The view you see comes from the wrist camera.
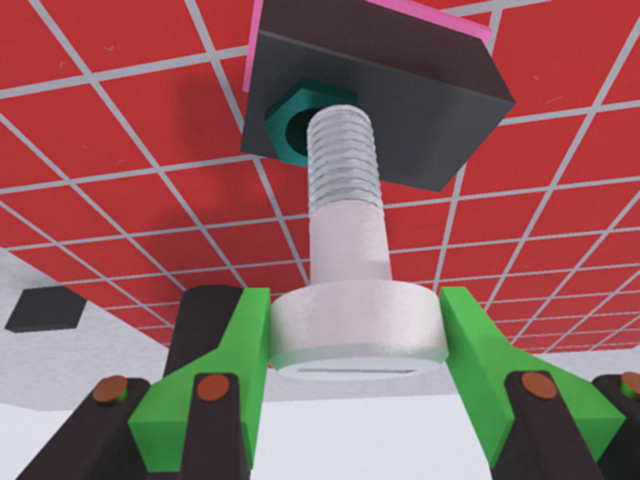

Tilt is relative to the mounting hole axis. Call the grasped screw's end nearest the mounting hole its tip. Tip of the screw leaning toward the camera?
Yes
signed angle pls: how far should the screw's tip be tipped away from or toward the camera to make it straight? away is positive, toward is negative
+6.6°
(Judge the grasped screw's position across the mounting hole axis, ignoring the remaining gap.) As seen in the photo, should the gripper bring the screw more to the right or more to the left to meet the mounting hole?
It should bring it more to the left.
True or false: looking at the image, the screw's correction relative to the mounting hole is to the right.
False
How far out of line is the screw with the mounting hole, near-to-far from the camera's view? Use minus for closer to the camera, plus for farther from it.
-6 mm
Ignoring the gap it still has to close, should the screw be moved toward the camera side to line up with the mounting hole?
No
